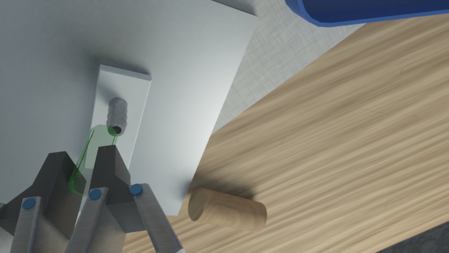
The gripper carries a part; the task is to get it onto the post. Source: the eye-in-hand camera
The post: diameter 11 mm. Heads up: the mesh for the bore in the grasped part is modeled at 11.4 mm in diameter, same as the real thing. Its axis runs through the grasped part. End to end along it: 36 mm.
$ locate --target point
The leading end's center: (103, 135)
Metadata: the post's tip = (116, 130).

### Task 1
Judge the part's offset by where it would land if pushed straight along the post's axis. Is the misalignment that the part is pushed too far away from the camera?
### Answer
Yes
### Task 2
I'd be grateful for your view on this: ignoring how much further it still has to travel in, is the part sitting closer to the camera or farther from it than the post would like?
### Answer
farther
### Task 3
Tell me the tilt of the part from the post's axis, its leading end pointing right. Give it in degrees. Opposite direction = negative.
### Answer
7
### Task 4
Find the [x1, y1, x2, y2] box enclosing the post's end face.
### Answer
[107, 123, 124, 136]
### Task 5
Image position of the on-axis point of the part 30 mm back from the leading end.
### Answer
(89, 175)
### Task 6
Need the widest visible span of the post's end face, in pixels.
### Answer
17 px
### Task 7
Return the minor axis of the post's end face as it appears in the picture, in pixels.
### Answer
13 px
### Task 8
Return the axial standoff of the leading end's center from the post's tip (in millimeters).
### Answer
1.0 mm
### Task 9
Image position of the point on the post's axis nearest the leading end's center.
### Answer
(116, 131)
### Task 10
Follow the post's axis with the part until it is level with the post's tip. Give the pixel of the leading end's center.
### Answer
(104, 133)
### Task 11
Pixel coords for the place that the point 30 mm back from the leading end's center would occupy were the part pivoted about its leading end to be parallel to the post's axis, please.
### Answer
(98, 174)
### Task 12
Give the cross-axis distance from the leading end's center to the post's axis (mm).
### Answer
6.7 mm
